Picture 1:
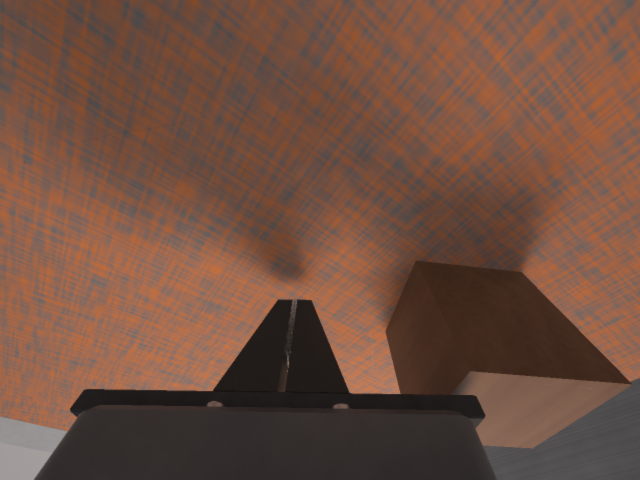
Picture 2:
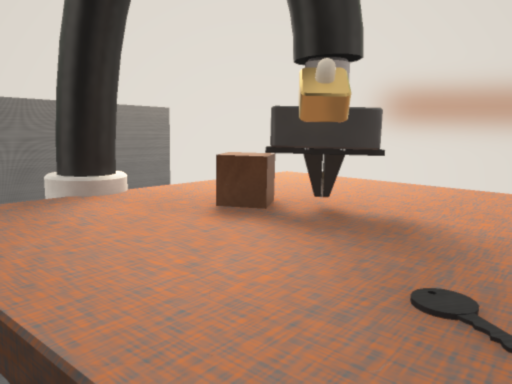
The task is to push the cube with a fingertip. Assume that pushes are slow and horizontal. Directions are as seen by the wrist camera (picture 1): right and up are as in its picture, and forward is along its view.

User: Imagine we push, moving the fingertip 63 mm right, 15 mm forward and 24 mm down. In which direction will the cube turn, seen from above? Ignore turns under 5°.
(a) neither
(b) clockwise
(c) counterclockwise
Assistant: c

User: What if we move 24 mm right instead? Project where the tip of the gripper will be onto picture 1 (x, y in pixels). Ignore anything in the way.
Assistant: (347, 306)
